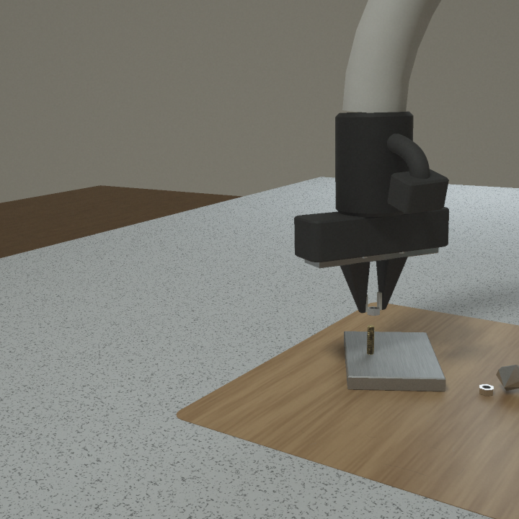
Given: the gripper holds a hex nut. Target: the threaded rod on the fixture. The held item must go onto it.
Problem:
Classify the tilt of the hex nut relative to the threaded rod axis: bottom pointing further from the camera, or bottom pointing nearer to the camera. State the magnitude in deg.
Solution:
nearer, 3 degrees
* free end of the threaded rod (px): (371, 325)
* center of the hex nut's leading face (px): (373, 314)
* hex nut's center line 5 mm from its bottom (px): (373, 308)
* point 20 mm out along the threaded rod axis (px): (371, 302)
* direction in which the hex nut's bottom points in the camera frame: [0.02, 0.98, 0.18]
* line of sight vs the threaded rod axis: 71 degrees
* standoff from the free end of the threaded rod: 10.3 mm
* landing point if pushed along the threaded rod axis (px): (373, 326)
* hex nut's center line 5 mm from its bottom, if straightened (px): (373, 308)
